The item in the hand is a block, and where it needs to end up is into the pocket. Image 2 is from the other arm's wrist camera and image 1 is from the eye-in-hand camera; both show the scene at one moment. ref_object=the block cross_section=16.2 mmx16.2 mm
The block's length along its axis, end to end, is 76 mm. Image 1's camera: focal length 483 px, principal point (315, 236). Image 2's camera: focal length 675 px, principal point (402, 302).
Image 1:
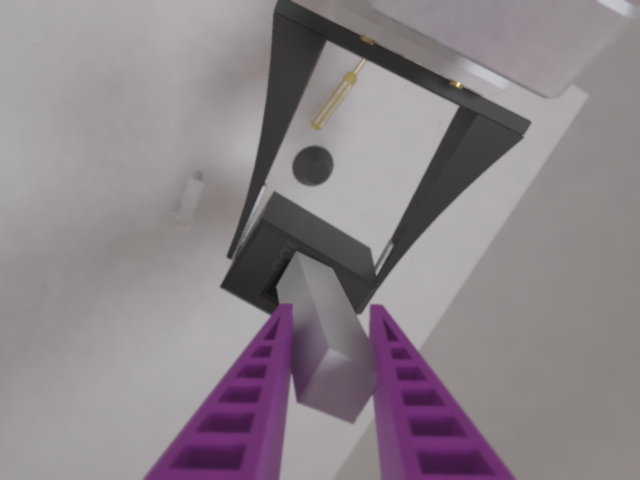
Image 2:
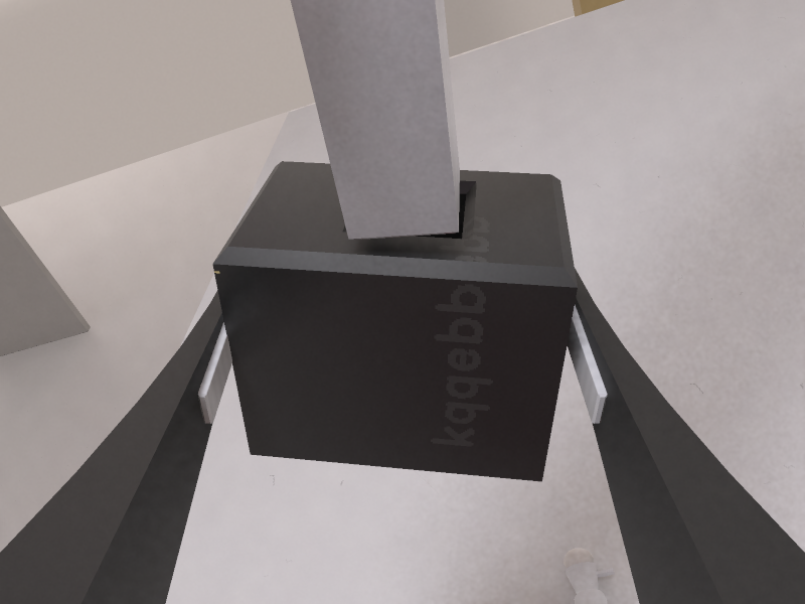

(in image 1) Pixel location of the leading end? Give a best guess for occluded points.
(304, 276)
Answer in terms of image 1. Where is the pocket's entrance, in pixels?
(293, 288)
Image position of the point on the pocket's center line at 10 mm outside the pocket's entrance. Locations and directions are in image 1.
(291, 300)
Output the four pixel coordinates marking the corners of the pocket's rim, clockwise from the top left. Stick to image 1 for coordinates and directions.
(286, 261), (322, 282), (300, 314), (264, 294)
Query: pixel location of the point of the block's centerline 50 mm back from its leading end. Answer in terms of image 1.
(324, 337)
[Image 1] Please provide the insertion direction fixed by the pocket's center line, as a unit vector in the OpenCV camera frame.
[0.03, -0.34, 0.94]
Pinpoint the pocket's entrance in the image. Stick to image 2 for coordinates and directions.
(413, 205)
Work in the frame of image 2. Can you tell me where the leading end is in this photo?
(407, 207)
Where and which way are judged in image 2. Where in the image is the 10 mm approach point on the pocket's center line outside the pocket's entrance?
(414, 149)
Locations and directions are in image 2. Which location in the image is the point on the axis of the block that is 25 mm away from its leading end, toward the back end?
(381, 50)
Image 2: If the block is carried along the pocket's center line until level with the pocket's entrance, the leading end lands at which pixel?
(407, 230)
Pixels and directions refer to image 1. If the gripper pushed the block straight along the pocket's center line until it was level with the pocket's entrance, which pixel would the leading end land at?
(304, 272)
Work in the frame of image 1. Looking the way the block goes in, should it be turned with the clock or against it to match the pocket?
With it
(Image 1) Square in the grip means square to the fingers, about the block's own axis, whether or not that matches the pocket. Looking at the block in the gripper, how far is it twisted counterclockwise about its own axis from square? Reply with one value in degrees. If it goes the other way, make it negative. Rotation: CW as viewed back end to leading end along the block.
-29
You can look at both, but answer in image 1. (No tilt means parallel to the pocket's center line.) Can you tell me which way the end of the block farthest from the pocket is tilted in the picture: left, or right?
Right
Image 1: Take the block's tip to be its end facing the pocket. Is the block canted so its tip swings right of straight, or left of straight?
Left
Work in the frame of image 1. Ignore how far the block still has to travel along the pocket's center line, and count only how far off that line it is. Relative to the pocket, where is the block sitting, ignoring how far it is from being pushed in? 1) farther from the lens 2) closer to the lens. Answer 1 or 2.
2
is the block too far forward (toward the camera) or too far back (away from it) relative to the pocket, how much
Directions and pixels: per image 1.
too far forward, 7.9 mm
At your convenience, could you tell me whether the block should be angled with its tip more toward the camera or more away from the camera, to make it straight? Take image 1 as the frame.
Toward
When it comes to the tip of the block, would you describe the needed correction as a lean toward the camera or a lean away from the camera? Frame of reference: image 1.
Toward
